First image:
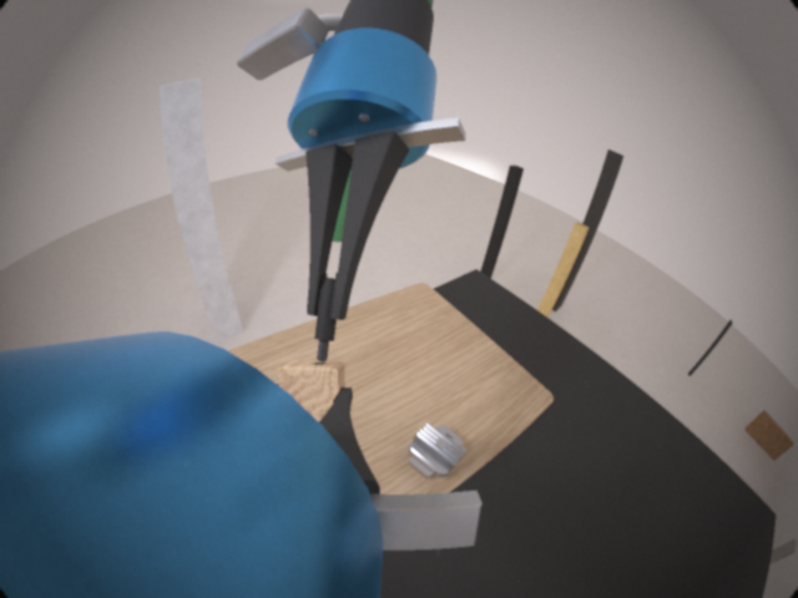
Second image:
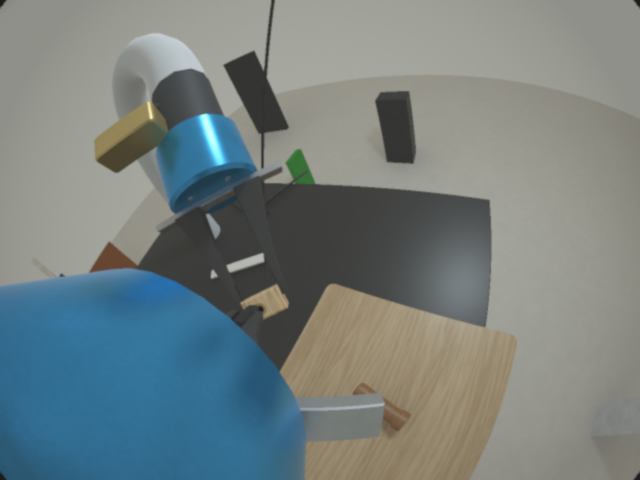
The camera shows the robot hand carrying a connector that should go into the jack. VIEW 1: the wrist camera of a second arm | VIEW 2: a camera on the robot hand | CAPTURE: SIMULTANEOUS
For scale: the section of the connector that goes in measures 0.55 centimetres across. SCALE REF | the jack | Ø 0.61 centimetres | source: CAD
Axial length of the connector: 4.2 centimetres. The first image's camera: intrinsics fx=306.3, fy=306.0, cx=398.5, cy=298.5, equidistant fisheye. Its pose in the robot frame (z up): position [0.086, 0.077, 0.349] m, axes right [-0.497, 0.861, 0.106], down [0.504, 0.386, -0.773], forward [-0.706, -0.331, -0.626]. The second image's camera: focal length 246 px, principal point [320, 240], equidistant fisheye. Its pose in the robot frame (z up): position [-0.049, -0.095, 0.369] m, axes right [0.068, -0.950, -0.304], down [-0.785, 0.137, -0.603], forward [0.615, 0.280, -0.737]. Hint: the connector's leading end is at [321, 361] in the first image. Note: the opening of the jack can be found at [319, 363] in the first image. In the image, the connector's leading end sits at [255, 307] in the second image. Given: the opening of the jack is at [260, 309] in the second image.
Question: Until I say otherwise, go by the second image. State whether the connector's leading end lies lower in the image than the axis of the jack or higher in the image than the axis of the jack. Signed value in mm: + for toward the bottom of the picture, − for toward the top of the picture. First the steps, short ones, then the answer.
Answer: Tip at [255, 307], jack at [260, 309]
Gap along the axis ≈ 2.0 mm
Pushed straight in, it lands at [256, 307]
Its miss has a component of 2.2 px toward the top of the picture
Scale that way ≈ 1.3 px/mm
Offset = 2.2 / 1.3 = 1.7 mm
Final answer: -1.7
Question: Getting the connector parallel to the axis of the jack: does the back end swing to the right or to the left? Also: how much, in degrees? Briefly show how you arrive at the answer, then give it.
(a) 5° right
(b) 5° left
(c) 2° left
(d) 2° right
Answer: Tip at [255, 307]
30 mm back along its center line: [244, 320]
If it were straight, that would be at [248, 315]
The difference has a component of 4.1 px to the left
At about 1.56 px/mm, that's 4.1 / 1.56 = 2.6 mm
Its back end leans asin(2.6 / 30) = 5° that way, so its tip points to the right
Final answer: a
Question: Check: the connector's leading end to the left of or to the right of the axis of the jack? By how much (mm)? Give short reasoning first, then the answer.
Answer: Tip at [255, 307], jack at [260, 309]
Gap along the axis ≈ 2.0 mm
Pushed straight in, it lands at [256, 307]
Its miss has a component of 4.0 px to the left
Scale that way ≈ 1.31 px/mm
Offset = 4.0 / 1.31 = 3.1 mm
Final answer: left, 3.1 mm
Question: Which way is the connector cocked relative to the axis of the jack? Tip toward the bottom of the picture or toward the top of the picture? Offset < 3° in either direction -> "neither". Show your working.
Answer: Tip at [255, 307]
30 mm back along its center line: [244, 320]
If it were straight, that would be at [248, 315]
The difference has a component of 5.1 px toward the bottom of the picture
At about 1.55 px/mm, that's 5.1 / 1.55 = 3.3 mm
Its back end leans asin(3.3 / 30) = 6° that way, so its tip points toward the top of the picture
Final answer: up
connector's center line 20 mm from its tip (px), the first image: [326, 322]
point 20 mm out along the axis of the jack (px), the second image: [256, 314]
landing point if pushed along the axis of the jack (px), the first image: [321, 364]
